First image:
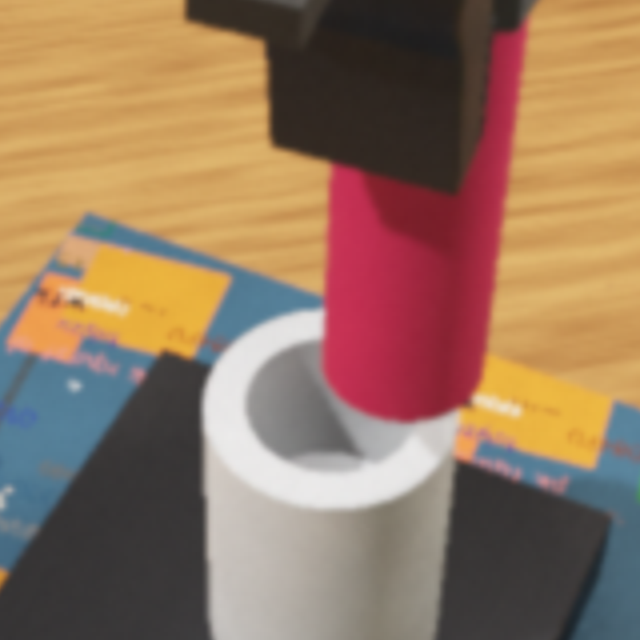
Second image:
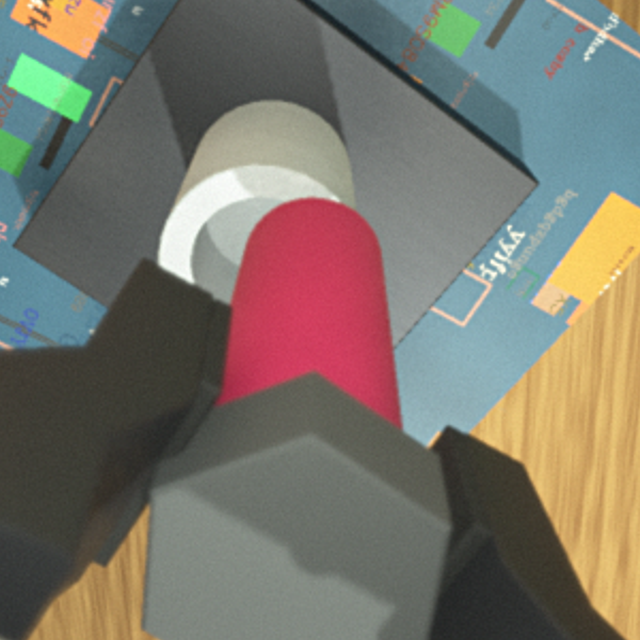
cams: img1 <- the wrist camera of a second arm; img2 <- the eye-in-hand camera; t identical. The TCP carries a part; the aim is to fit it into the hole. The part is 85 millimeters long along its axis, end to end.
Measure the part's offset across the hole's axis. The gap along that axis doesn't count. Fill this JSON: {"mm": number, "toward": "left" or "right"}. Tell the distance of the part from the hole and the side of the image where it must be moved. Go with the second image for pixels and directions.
{"mm": 10, "toward": "left"}
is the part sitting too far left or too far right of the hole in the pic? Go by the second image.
too far right
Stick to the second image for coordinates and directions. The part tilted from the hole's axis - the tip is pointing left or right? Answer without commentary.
Right
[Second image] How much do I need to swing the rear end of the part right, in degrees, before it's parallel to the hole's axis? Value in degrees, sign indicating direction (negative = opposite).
2
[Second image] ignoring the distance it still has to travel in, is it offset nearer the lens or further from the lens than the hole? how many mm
nearer the lens, 9 mm
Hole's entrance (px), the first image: [331, 403]
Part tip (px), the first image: [403, 360]
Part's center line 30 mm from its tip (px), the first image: [415, 213]
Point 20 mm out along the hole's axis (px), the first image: [335, 318]
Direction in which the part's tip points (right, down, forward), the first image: [-0.03, 0.71, 0.70]
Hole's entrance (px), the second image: [260, 264]
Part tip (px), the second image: [312, 263]
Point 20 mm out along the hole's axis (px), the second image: [255, 305]
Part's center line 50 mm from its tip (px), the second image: [303, 401]
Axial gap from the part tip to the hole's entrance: 20 mm
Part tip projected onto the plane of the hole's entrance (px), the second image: [312, 225]
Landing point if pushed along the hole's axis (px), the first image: [396, 445]
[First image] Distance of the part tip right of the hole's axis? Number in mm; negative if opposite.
10
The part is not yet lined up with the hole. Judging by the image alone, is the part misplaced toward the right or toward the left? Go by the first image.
Toward the right
